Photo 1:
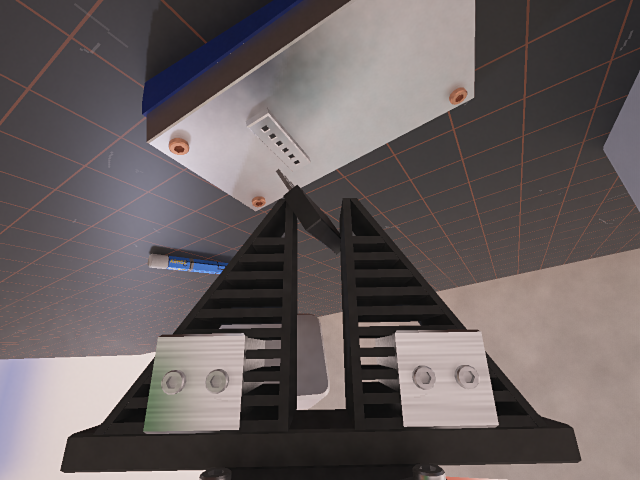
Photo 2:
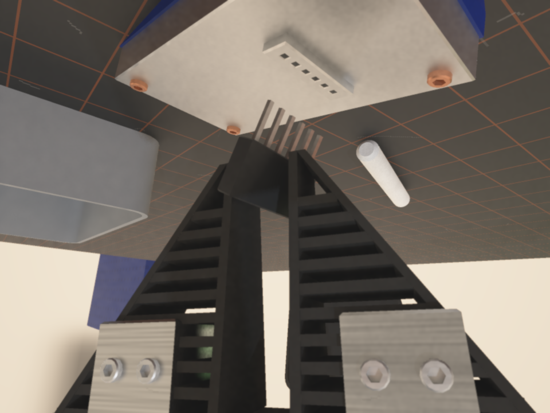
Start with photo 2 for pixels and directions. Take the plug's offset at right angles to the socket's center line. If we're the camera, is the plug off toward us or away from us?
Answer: toward us
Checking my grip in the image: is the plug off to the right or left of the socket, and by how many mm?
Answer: Left, 1.3 mm
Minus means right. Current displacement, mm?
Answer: 1.3 mm
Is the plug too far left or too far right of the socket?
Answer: left
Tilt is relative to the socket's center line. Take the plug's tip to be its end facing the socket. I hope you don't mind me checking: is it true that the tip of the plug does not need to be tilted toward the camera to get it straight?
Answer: Yes
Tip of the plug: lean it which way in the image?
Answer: Left
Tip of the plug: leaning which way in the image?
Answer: Right
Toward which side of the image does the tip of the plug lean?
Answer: Right
